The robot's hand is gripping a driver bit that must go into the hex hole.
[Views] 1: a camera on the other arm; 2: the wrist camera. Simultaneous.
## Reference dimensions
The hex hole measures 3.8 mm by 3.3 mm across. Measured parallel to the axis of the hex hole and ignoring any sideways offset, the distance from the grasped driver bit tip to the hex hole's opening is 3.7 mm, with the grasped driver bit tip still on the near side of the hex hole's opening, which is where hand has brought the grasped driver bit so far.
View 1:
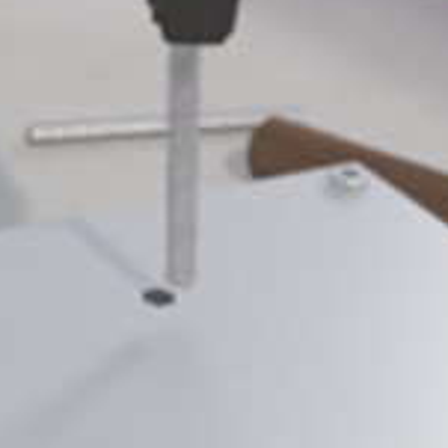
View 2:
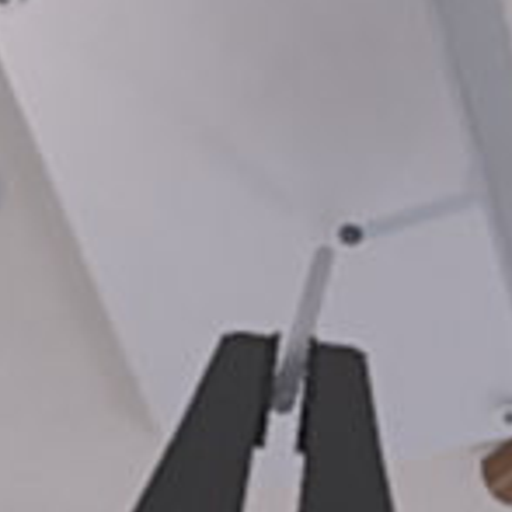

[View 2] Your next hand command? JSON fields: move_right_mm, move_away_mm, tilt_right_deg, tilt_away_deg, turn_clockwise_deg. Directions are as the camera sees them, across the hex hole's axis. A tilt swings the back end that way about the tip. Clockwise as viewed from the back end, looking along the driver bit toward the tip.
{"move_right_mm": 3.1, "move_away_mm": -1.5, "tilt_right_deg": 3, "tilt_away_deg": 4, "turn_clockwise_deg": -24}
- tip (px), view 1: x=180, y=282
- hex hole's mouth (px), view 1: x=158, y=297
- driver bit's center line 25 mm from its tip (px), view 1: x=184, y=58
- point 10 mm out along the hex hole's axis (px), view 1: x=166, y=211
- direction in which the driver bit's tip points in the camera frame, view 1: [0.04, 0.89, 0.45]
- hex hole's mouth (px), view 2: x=350, y=234
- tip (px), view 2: x=324, y=254
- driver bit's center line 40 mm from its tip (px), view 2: x=282, y=402
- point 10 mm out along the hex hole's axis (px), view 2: x=346, y=270
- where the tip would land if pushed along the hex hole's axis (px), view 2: x=326, y=241
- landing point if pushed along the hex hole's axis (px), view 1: x=177, y=314
